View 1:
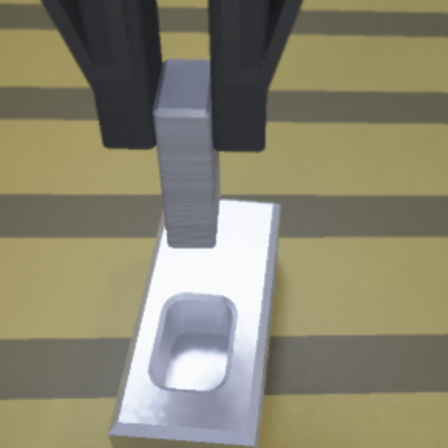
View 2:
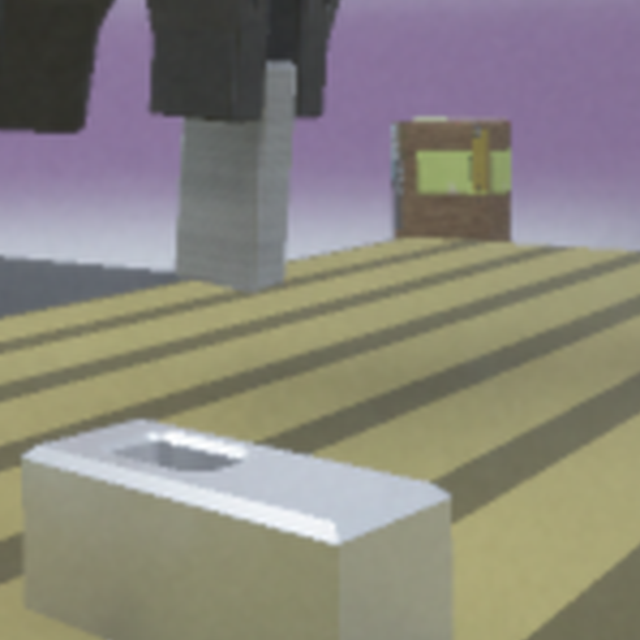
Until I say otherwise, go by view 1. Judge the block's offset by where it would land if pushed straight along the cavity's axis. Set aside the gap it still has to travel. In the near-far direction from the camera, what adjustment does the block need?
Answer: Move it nearer the camera.
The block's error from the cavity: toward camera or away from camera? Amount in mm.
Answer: Away from camera, 11 mm.
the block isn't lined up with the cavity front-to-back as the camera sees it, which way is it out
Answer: back, away from the camera
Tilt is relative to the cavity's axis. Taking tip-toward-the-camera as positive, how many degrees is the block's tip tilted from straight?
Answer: 5 degrees
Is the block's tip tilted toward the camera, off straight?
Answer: Yes.
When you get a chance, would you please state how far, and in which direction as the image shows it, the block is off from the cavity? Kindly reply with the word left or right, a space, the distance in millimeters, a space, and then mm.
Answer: right 3 mm
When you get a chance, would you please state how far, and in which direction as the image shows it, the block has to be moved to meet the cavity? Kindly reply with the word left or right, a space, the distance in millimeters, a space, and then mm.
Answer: left 3 mm
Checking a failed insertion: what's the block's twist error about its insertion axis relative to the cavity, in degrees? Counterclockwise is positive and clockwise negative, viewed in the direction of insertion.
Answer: 5°
